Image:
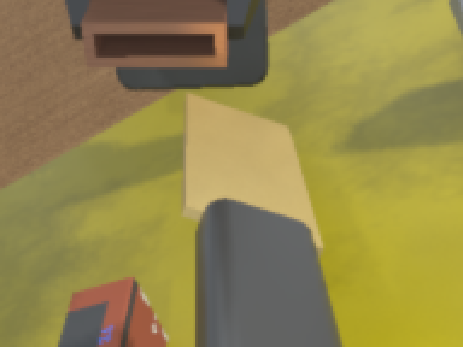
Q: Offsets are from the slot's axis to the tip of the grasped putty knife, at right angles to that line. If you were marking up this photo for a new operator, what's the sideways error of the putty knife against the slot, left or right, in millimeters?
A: Right, 18.6 mm
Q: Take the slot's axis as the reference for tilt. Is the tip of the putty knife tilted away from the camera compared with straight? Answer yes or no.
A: yes
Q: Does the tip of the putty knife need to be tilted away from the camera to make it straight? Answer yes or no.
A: no
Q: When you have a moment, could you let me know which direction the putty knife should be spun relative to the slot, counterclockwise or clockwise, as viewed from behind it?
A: Counterclockwise
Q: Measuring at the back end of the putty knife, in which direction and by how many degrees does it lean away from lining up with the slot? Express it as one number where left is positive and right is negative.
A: -2°
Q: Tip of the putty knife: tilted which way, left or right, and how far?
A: 2° to the left
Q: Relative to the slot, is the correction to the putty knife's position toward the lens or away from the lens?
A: Toward the lens
